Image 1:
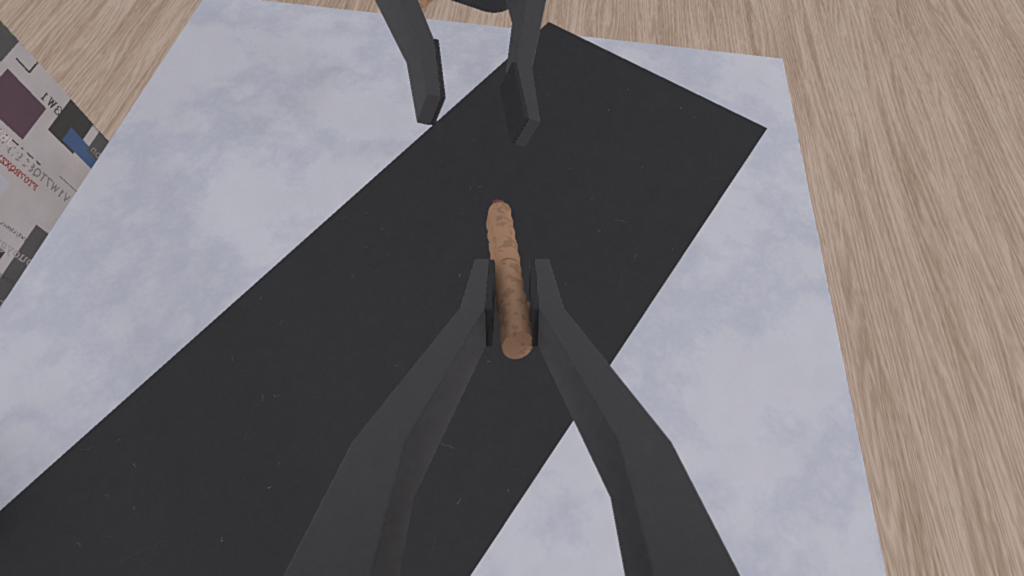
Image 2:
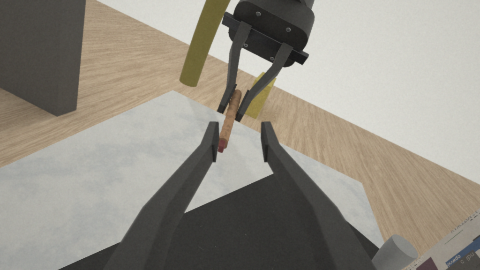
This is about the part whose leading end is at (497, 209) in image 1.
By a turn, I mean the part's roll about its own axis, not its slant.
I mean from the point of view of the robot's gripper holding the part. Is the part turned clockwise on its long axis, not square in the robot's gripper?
Yes

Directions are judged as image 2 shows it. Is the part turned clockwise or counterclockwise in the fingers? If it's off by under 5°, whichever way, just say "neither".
Counterclockwise

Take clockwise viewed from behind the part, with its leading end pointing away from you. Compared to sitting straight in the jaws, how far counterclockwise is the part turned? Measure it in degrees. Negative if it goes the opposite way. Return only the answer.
-10

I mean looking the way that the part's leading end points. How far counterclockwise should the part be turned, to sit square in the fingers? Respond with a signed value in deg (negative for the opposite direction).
10
